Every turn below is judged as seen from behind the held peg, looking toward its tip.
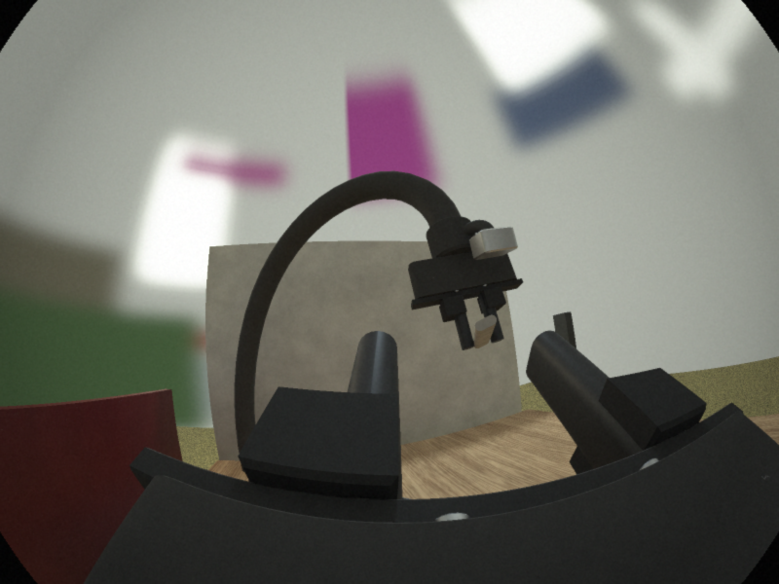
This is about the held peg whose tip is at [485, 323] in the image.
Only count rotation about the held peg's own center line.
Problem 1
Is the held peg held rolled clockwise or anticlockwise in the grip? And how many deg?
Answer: 10 deg clockwise
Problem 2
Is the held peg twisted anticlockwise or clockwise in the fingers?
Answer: clockwise
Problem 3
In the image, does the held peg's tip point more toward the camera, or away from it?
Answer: toward
